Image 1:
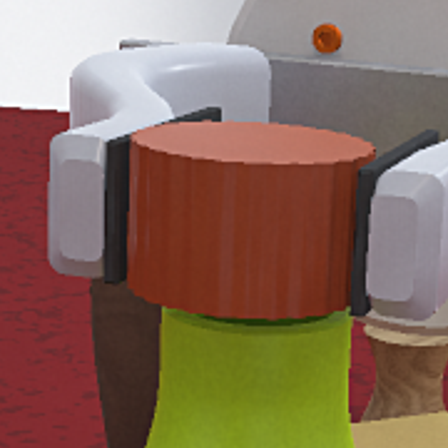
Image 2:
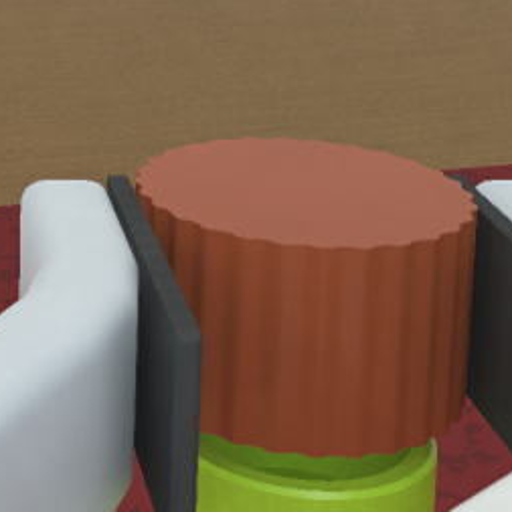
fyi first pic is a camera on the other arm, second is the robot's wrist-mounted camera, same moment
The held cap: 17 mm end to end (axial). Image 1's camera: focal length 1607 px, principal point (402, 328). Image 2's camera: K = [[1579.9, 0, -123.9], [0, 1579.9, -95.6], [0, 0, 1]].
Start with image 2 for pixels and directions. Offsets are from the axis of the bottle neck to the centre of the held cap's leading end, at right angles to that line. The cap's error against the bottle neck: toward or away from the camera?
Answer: Away

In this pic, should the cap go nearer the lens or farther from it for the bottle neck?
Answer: Nearer
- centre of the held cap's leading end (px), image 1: (248, 286)
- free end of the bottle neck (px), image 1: (257, 304)
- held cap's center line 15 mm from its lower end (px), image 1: (253, 160)
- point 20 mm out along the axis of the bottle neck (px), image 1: (265, 139)
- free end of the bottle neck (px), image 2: (296, 424)
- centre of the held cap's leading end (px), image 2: (293, 377)
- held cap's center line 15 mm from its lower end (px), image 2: (300, 212)
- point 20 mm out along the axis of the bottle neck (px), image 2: (306, 200)
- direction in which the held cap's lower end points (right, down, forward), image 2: [0.00, 0.99, 0.16]
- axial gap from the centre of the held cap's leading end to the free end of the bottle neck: 2.9 mm
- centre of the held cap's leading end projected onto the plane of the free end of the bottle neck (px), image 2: (291, 408)
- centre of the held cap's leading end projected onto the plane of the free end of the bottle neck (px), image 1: (247, 310)
